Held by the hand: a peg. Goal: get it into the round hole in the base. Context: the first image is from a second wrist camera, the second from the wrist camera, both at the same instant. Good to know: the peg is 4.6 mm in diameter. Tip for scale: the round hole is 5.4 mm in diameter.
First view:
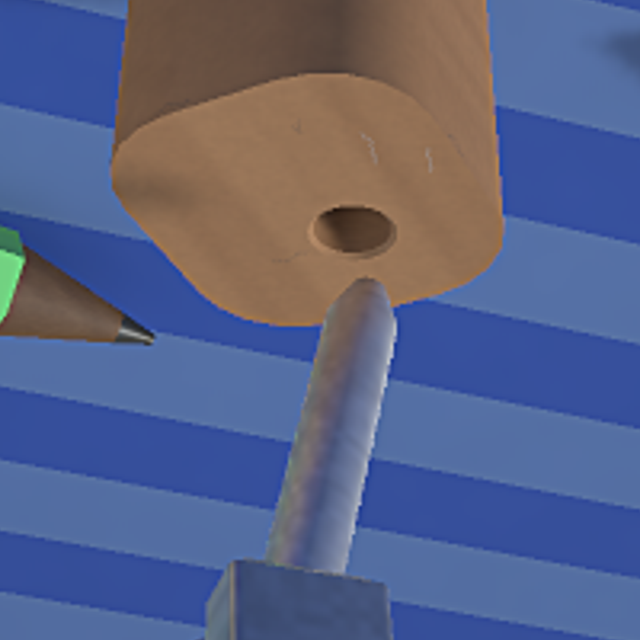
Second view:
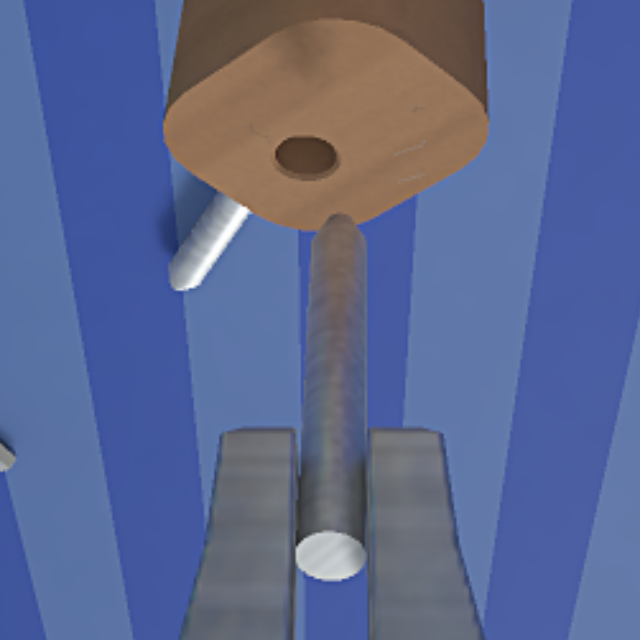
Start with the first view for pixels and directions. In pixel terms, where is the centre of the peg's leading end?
[369, 289]

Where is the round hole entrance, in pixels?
[352, 233]

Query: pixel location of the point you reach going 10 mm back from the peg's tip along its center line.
[339, 417]

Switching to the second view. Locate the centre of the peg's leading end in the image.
[340, 223]

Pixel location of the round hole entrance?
[305, 158]

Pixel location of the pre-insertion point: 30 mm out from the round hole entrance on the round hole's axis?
[281, 495]

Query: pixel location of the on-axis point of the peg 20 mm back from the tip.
[334, 414]

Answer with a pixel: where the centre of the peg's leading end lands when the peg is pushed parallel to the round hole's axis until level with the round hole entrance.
[343, 159]

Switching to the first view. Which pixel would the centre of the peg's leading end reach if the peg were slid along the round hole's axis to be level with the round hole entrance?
[368, 205]

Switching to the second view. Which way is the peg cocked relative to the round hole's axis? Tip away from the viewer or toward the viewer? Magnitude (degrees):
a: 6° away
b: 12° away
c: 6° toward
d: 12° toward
b

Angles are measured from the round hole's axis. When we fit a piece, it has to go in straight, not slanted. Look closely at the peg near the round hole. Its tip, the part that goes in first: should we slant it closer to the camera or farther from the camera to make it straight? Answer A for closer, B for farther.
A

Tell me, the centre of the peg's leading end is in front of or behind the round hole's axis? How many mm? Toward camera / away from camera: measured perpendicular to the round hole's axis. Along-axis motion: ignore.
in front, 0.2 mm

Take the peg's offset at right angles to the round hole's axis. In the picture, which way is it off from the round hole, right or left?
right

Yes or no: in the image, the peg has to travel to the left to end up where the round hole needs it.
Yes

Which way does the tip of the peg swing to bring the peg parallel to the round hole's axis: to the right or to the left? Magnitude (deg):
right, 1°
